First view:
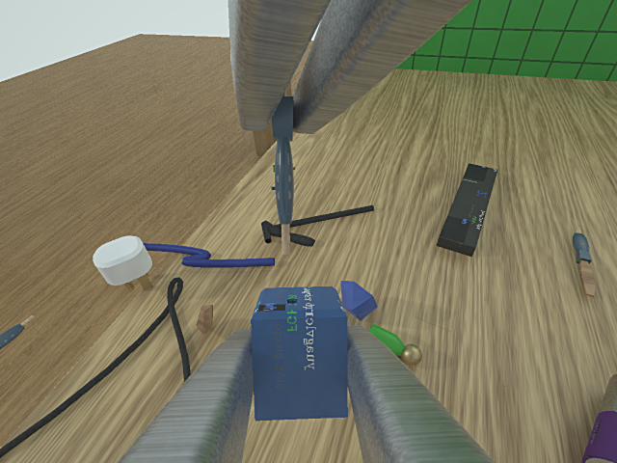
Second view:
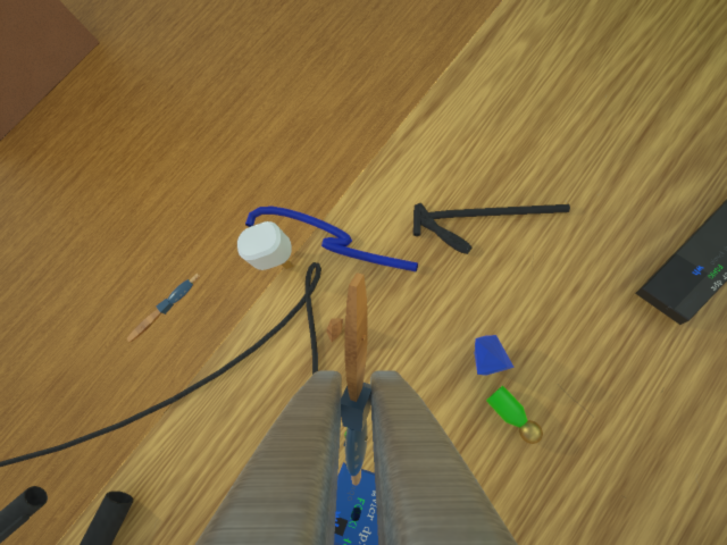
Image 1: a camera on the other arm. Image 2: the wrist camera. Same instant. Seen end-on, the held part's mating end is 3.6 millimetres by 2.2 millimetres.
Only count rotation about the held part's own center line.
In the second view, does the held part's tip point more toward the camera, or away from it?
Away
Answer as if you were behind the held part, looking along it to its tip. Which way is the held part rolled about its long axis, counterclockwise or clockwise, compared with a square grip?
Clockwise
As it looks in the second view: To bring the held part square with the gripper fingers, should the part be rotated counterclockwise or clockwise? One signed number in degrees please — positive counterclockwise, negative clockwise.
20
